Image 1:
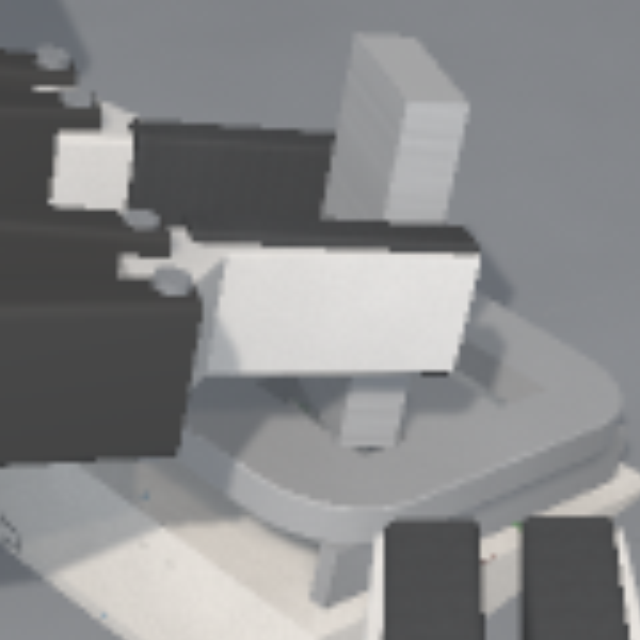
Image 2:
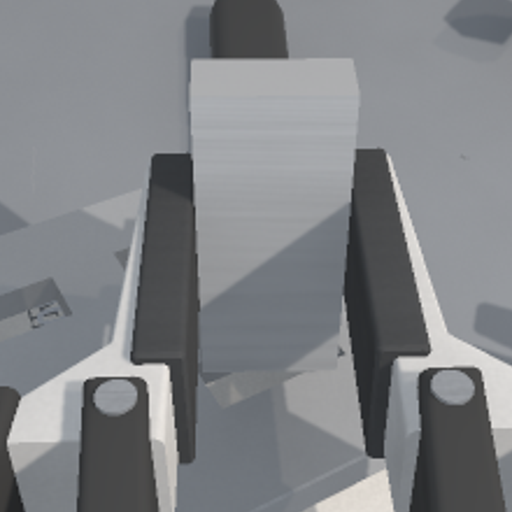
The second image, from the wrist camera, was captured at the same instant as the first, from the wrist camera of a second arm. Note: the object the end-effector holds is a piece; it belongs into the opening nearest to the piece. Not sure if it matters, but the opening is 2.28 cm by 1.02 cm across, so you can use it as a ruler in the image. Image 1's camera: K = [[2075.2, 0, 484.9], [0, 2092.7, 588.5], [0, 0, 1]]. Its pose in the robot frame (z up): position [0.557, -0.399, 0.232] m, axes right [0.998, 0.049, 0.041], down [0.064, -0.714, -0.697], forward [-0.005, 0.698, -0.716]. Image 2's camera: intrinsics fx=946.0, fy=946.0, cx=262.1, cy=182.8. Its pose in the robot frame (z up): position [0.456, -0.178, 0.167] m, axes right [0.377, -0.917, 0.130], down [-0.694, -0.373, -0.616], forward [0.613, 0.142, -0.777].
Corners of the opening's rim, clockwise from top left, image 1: (253, 381), (301, 366), (410, 437), (364, 455)
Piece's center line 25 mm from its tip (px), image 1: (373, 254)
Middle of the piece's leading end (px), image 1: (342, 406)
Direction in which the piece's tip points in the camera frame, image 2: [-0.01, 0.78, 0.62]
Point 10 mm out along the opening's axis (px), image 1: (344, 349)
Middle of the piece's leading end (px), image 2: (269, 350)
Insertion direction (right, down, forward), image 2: [0.01, 0.80, 0.61]
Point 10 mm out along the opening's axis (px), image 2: (269, 316)
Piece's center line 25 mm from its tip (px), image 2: (270, 236)
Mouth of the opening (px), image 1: (331, 409)
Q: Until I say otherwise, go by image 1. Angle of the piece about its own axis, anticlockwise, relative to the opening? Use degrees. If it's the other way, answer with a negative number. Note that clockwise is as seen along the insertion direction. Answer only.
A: -28
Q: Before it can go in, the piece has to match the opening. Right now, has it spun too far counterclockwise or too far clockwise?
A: clockwise
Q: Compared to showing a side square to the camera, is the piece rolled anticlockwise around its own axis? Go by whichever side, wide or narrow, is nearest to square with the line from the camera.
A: Yes
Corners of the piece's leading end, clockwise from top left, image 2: (204, 331), (331, 329), (336, 370), (203, 372)
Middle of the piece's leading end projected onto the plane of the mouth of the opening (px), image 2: (269, 351)
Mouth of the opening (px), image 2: (270, 359)
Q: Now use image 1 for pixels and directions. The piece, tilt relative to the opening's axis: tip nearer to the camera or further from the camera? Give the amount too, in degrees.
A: Further, 1°
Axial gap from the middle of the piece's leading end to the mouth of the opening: 0.4 mm
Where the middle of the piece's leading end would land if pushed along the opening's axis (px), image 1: (342, 409)
